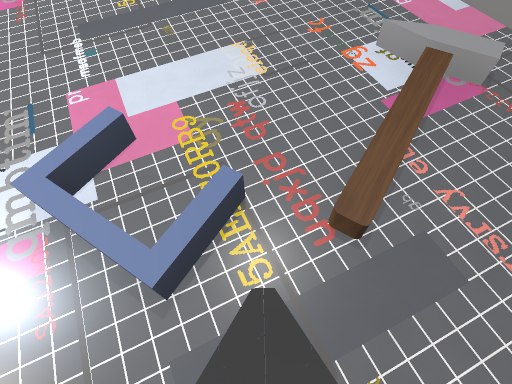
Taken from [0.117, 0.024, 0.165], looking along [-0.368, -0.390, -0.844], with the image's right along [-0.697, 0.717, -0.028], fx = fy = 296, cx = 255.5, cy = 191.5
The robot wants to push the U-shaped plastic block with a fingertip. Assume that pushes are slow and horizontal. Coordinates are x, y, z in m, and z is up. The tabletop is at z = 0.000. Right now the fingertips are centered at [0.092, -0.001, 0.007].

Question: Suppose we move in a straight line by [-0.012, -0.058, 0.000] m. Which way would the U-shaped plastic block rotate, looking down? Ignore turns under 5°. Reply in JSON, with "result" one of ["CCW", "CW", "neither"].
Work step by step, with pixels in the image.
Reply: The push goes from [263, 298] to [207, 215].
In the image, it goes mostly up.
The center of mass is at [120, 204]. Projected to the push's height, it's at [124, 208].
The push's line passes right of the center of mass.
Pushing up, right of the center of mass, turns it counterclockwise.
Answer: {"result": "CCW"}
